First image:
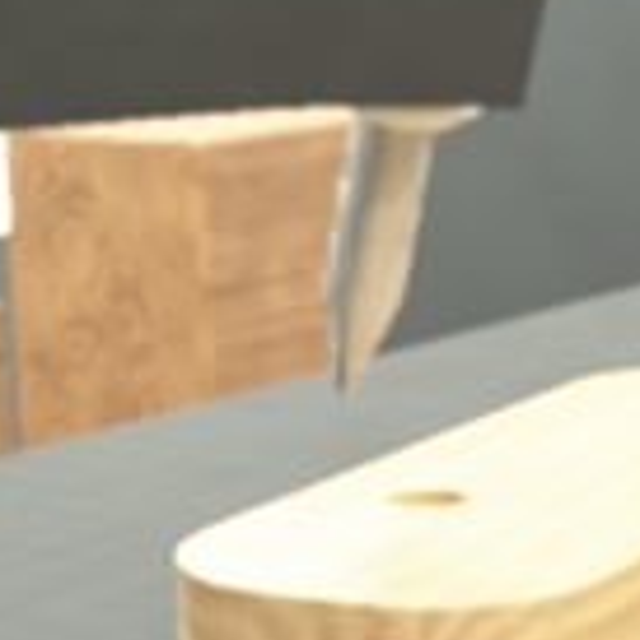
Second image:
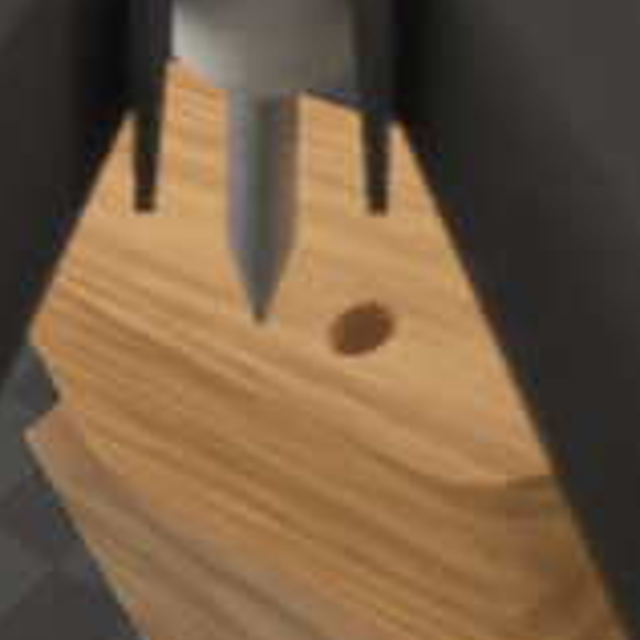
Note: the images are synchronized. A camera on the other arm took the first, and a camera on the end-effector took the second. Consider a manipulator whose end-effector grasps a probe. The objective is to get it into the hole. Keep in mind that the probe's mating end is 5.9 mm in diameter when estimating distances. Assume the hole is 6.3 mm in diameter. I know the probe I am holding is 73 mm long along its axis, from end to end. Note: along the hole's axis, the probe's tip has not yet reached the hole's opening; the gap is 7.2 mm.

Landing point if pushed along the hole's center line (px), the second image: [290, 384]
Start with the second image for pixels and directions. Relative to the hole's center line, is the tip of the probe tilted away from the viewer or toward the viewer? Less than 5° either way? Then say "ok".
ok
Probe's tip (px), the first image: [343, 392]
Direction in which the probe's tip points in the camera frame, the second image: [-0.01, 0.92, 0.40]
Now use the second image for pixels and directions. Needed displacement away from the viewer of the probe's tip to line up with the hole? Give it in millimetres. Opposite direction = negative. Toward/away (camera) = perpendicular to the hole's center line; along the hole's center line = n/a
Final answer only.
2.5
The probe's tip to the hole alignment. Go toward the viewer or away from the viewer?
Away
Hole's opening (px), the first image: [425, 498]
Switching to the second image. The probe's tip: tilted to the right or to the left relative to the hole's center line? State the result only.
Left
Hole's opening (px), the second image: [361, 329]
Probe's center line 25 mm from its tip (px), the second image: [262, 55]
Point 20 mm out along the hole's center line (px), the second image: [280, 151]
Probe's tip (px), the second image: [260, 323]
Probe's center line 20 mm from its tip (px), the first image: [389, 151]
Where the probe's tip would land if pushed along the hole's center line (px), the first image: [346, 484]
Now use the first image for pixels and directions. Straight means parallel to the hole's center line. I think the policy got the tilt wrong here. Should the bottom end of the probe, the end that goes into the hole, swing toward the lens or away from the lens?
toward
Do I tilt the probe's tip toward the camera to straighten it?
Yes.
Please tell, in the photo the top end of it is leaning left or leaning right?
right
